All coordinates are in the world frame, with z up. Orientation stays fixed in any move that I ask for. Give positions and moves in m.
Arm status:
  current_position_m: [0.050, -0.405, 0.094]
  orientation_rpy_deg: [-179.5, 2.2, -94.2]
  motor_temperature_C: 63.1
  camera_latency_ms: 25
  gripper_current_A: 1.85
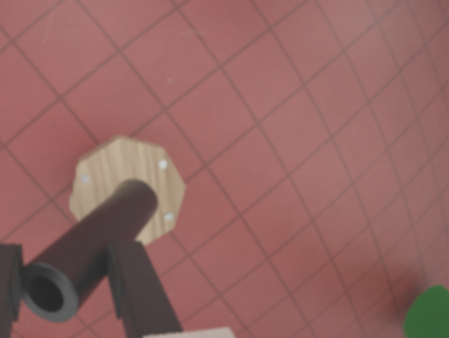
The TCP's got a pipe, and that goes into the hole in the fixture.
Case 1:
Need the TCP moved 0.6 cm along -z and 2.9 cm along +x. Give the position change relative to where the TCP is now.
[0.029, 0.000, -0.006]
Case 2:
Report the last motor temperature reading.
63.1 C
